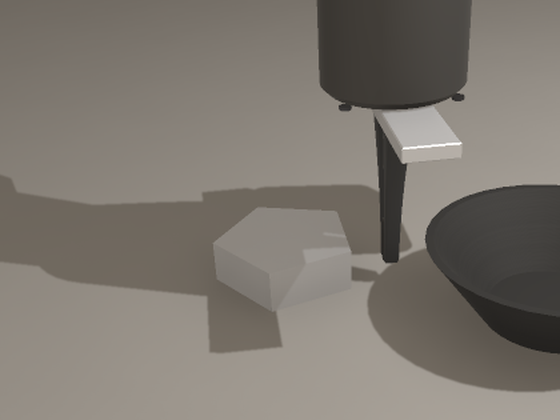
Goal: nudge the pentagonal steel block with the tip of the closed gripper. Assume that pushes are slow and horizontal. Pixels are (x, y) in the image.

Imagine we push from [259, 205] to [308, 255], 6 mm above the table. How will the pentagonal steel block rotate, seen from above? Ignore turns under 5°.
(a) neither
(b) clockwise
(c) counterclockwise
b
